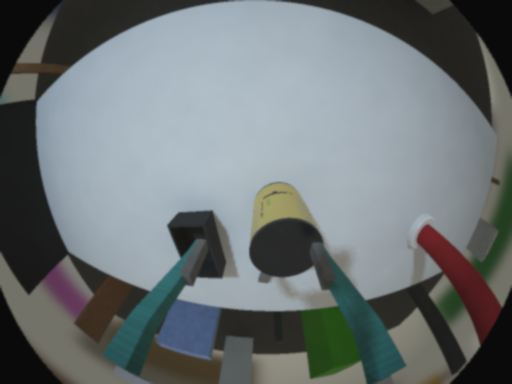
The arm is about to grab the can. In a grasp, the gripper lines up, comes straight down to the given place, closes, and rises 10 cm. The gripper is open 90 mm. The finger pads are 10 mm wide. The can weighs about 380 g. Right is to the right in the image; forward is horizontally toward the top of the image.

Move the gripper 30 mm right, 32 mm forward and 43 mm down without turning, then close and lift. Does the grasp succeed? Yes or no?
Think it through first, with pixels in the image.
Open fingertips: (244, 193) and (331, 195)
Their height above the table: 80 mm
Way in: clear.
Between the pads: nothing. They close 7 mm to the side of it.
Answer: No
